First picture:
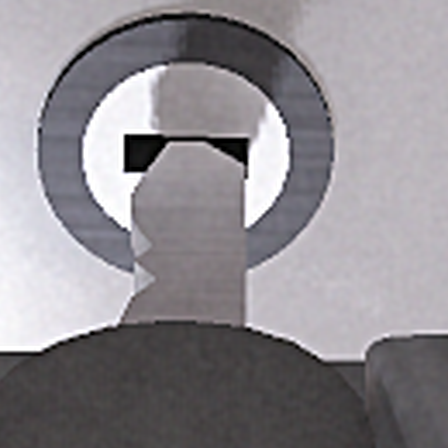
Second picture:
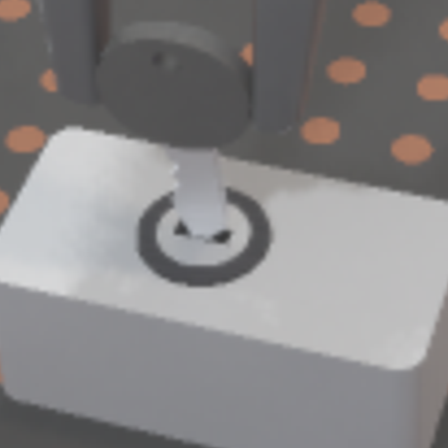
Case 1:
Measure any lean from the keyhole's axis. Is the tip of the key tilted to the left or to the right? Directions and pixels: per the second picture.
The tip is tilted to the right.
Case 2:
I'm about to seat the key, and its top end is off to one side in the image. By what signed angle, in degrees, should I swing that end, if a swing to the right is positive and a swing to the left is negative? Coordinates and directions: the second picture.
4°
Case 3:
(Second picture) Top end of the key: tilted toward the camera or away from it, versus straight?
Toward
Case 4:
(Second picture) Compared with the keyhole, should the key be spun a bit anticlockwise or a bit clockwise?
clockwise
